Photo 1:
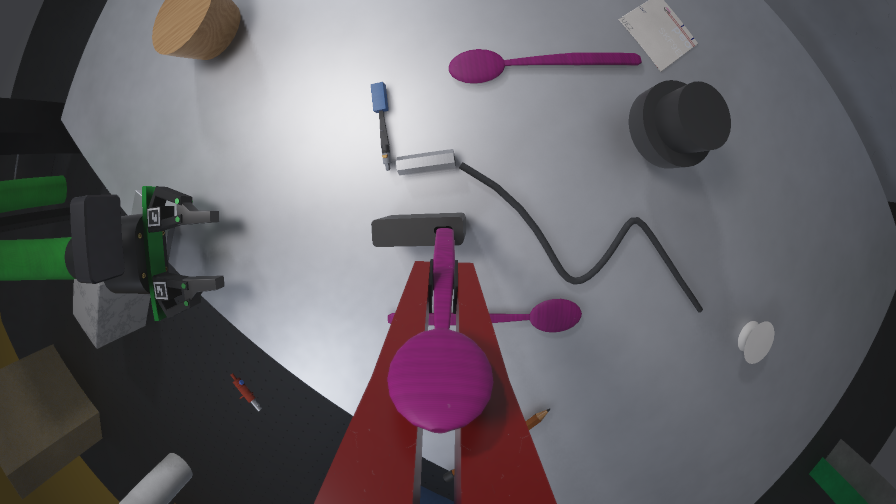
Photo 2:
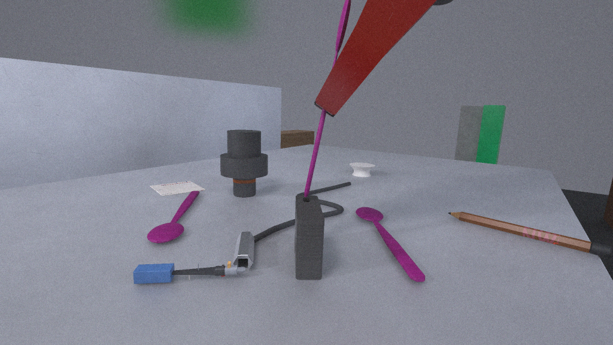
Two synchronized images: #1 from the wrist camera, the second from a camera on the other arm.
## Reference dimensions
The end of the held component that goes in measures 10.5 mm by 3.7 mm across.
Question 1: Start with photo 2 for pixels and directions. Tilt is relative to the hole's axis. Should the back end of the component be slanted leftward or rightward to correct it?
It should be slanted leftward.
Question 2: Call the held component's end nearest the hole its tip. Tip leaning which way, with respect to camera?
Toward the camera.
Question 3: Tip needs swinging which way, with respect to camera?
Away from the camera.
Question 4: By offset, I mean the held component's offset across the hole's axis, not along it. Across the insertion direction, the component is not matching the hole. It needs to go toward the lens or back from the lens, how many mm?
Toward the lens, 1 mm.
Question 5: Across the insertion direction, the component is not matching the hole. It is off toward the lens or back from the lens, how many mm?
Back from the lens, 1 mm.
